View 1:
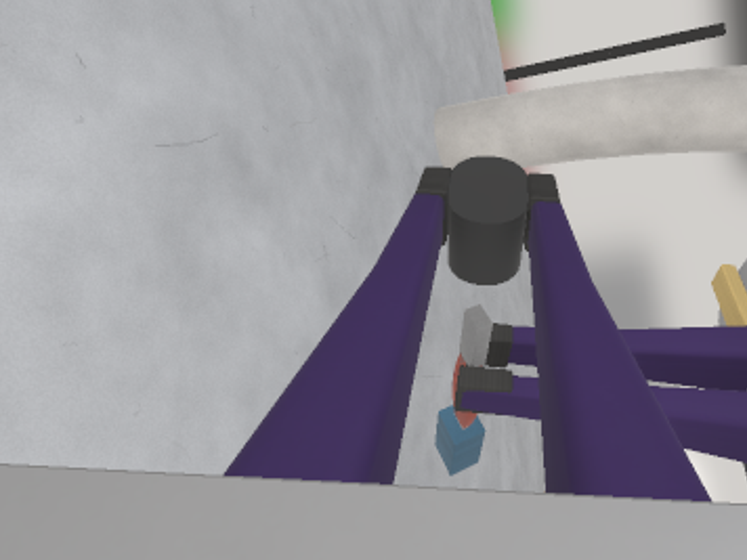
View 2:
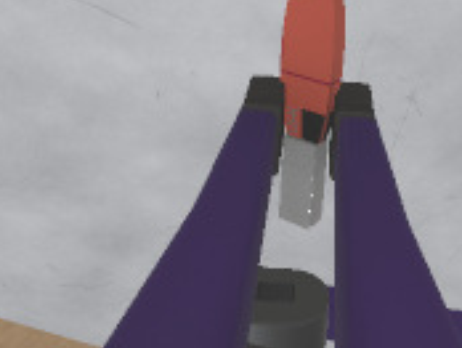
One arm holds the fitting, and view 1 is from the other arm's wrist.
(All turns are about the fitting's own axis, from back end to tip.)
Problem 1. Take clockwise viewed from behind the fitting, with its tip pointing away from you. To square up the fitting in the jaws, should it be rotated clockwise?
no
